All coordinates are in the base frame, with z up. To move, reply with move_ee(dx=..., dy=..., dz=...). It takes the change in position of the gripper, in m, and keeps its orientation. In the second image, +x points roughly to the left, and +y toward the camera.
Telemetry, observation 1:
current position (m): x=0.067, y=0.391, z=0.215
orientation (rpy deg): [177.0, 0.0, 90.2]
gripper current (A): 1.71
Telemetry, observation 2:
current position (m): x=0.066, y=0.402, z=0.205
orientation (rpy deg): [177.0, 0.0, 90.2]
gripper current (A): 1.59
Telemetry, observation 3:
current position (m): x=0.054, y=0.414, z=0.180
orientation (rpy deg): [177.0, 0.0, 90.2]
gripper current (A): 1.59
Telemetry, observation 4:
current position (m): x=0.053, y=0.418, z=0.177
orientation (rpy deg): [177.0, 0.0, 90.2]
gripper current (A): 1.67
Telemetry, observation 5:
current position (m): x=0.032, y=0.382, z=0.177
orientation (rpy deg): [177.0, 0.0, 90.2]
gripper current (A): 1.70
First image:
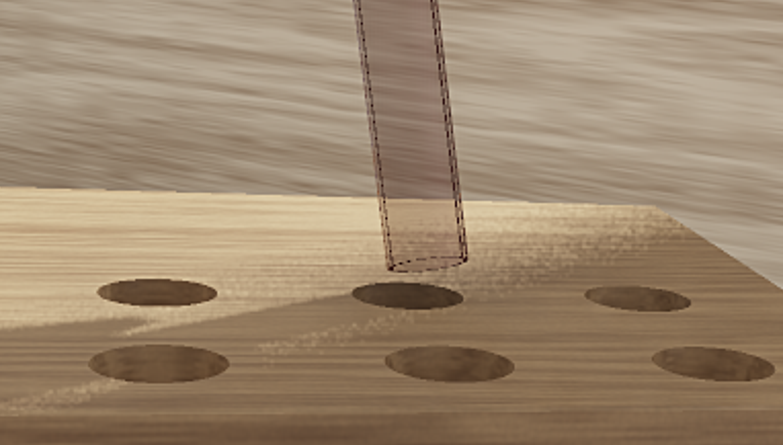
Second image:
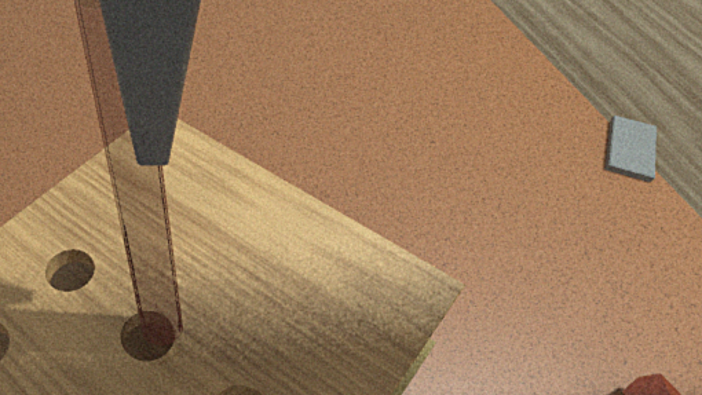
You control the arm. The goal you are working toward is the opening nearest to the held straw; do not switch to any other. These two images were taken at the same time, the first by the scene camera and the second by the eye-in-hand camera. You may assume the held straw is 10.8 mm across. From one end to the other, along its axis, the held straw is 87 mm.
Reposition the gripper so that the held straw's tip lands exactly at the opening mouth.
move_ee(dx=0.004, dy=0.000, dz=-0.004)
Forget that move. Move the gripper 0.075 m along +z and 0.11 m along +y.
move_ee(dx=0.000, dy=0.110, dz=0.075)
